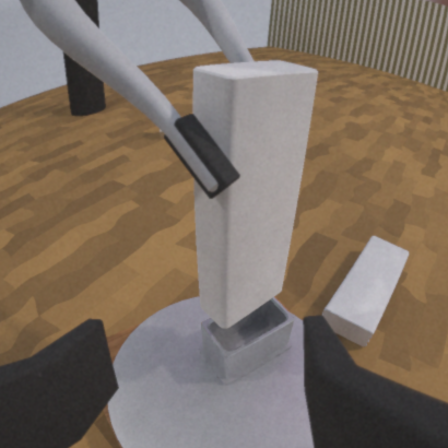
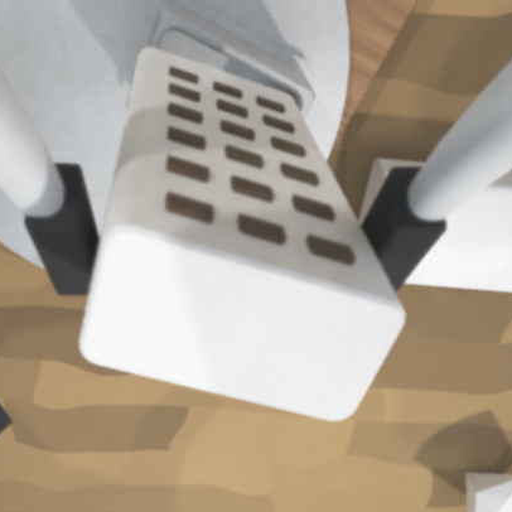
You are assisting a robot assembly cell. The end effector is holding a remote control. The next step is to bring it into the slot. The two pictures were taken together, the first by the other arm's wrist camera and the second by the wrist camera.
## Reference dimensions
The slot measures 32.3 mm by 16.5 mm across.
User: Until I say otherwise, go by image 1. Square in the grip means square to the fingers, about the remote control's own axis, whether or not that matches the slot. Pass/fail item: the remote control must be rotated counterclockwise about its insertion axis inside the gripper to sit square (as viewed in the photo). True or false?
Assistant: True
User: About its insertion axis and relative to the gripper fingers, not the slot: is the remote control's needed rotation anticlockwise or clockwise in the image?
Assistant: anticlockwise
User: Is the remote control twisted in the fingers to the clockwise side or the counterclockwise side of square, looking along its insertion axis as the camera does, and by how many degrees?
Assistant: the clockwise side, 16 degrees
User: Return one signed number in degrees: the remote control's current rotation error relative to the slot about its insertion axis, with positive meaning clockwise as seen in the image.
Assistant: -8
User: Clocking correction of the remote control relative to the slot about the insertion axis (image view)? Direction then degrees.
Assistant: CW 8 deg
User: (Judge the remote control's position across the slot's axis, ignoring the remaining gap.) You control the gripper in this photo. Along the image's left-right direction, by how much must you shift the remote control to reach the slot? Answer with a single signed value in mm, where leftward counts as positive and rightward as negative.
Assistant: -3 mm
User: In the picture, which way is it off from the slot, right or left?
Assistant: left
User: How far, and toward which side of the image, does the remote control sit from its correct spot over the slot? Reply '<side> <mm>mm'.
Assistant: left 3mm
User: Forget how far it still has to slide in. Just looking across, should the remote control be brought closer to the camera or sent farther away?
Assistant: farther away
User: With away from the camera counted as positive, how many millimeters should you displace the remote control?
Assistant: 2 mm
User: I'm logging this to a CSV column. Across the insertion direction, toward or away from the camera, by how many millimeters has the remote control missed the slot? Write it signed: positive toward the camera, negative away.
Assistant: 2
